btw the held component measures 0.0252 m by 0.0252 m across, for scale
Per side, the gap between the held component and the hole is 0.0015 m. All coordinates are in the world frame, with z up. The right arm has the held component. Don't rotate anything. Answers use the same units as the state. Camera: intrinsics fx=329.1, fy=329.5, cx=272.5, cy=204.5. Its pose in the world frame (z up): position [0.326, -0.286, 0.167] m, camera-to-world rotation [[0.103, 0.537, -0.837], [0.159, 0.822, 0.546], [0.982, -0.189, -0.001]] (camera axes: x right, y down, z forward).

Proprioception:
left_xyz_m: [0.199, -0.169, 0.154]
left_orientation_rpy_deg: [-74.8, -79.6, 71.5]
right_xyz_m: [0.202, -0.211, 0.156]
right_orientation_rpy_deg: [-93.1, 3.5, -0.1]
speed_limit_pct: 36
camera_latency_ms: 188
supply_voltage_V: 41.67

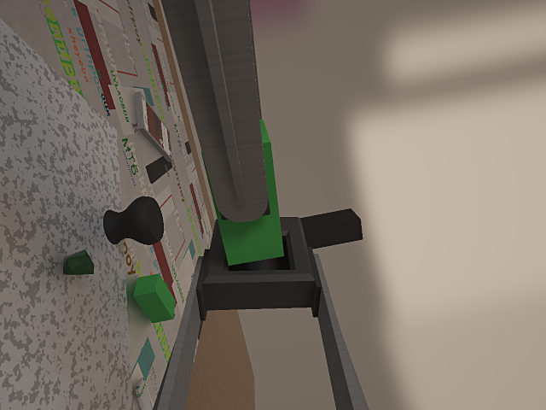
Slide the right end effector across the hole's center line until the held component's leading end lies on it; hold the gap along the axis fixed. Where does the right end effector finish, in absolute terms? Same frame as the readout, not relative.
[0.202, -0.211, 0.158]
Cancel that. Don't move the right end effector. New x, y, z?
[0.202, -0.211, 0.156]
